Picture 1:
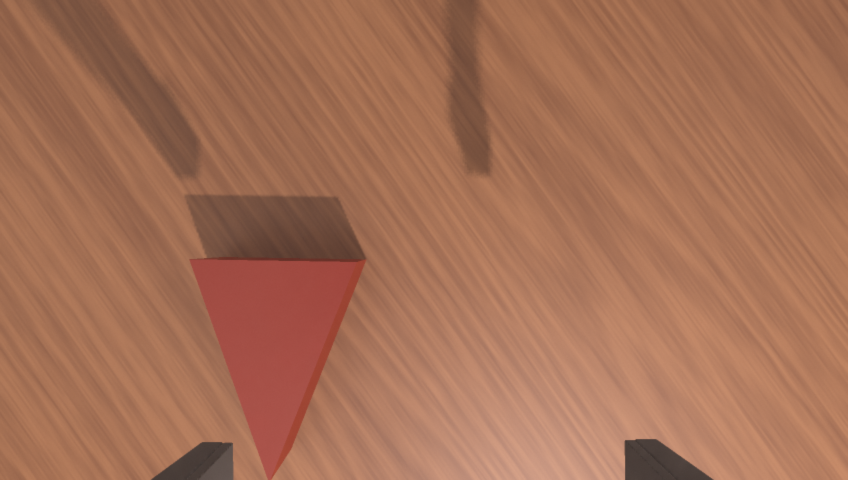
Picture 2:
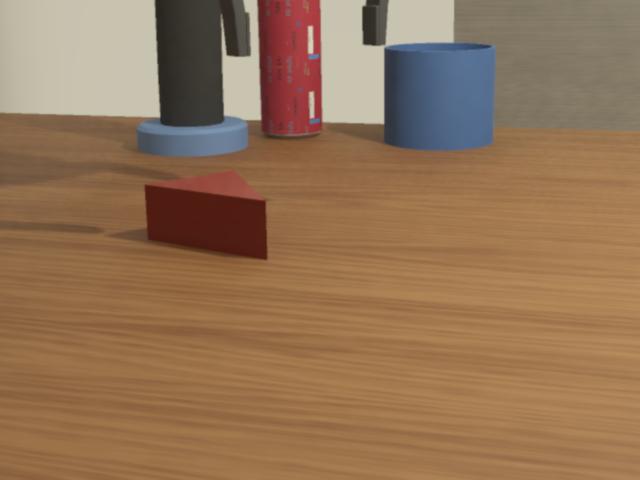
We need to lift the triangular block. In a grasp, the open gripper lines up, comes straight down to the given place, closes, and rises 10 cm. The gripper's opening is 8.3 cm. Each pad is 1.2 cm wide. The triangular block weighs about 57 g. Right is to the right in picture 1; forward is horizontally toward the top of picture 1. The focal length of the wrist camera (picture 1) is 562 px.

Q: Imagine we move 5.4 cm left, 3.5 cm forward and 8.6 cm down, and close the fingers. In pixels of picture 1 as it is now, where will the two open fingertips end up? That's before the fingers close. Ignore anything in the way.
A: [168, 278] and [394, 276]

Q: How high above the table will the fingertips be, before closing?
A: 1.2 cm

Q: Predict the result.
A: It's held firmly, and lifts cleanly.
